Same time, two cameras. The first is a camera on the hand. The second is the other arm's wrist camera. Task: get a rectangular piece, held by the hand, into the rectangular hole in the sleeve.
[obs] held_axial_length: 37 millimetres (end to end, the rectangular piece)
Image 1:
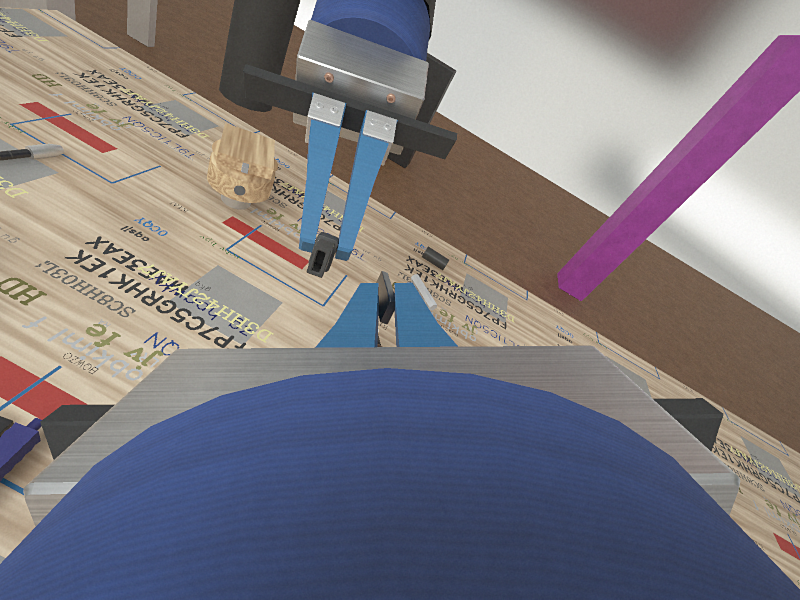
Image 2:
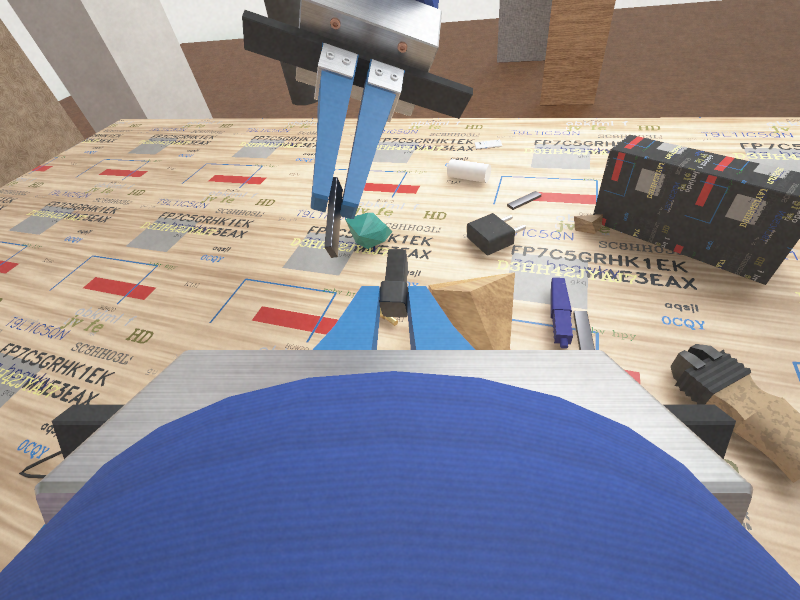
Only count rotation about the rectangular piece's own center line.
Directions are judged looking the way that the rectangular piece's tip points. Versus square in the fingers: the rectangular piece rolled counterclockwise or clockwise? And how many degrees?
26° clockwise
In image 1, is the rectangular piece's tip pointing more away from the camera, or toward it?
Away
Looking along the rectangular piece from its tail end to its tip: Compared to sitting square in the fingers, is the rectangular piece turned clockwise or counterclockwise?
Clockwise
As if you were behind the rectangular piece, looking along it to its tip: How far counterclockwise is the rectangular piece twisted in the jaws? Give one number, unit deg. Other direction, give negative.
-26
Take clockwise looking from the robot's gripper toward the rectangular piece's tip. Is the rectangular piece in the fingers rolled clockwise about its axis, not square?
Yes
